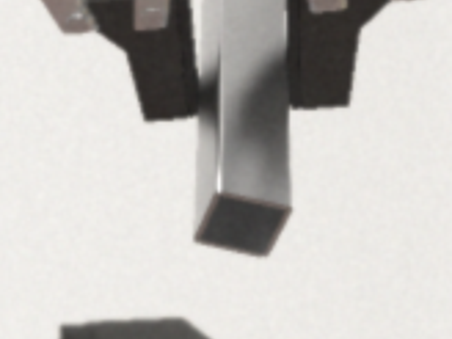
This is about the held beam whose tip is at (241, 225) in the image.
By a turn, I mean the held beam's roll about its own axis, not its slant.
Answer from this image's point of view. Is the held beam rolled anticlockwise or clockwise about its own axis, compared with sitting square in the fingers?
clockwise
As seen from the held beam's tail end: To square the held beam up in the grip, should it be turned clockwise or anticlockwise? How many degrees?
clockwise, 21°
